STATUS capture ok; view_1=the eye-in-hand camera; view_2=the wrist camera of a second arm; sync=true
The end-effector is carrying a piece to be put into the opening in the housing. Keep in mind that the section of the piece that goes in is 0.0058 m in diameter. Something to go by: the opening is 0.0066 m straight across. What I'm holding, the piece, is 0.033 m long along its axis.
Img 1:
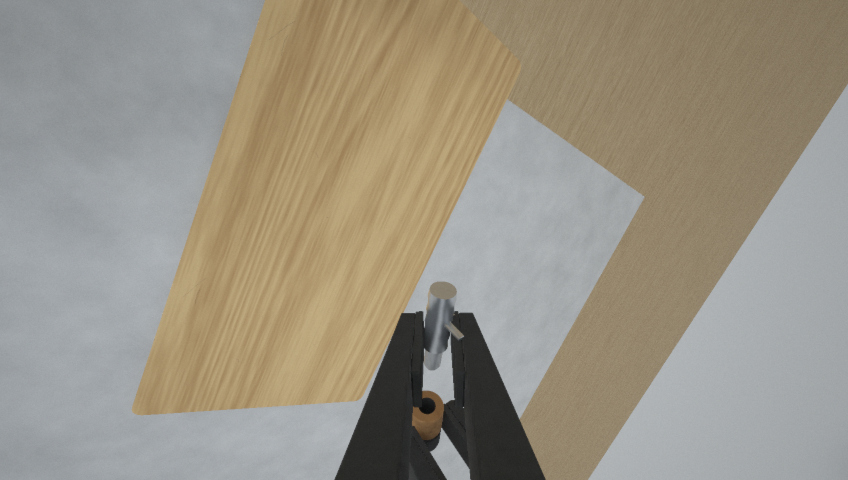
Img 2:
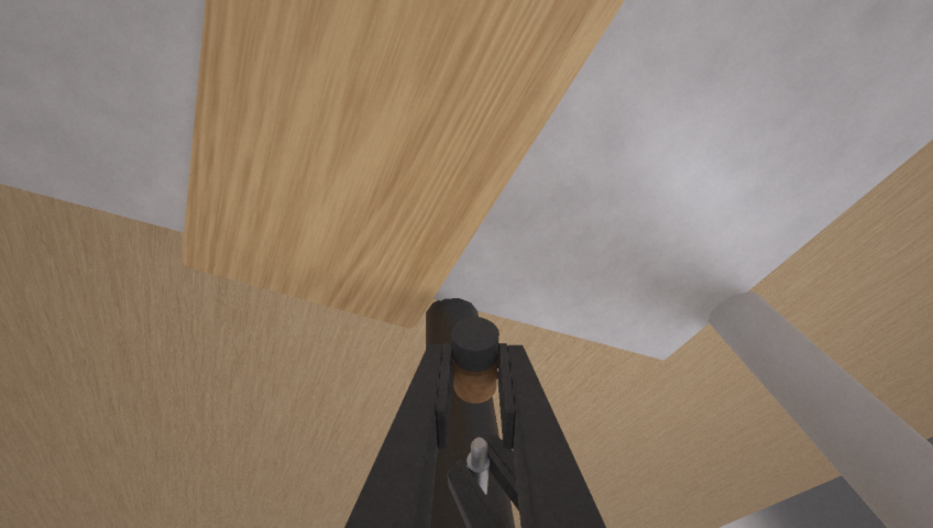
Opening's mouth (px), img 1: (427, 405)
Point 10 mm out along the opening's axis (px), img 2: (475, 405)
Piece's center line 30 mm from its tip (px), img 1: (441, 298)
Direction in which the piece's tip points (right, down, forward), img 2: [0.02, -0.86, -0.51]
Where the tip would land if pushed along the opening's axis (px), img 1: (427, 412)
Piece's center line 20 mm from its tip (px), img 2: (477, 474)
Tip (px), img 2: (479, 442)
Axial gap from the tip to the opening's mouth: 28 mm
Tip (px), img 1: (431, 365)

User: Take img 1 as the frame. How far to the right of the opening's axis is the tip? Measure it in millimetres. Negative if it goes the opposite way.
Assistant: 0

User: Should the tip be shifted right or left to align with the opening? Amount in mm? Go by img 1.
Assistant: 0 mm
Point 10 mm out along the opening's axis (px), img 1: (428, 390)
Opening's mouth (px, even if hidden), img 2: (475, 385)
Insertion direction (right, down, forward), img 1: [-0.05, 0.85, 0.52]
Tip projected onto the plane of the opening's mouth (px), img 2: (480, 391)

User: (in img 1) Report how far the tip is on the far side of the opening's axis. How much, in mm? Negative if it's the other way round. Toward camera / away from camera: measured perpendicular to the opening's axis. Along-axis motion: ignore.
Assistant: -3

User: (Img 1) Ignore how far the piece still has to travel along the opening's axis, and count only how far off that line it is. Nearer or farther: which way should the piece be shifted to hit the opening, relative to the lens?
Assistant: Farther

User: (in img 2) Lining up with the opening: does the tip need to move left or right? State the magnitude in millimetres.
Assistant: Left, 1 mm

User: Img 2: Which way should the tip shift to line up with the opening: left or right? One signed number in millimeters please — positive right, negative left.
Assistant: -1
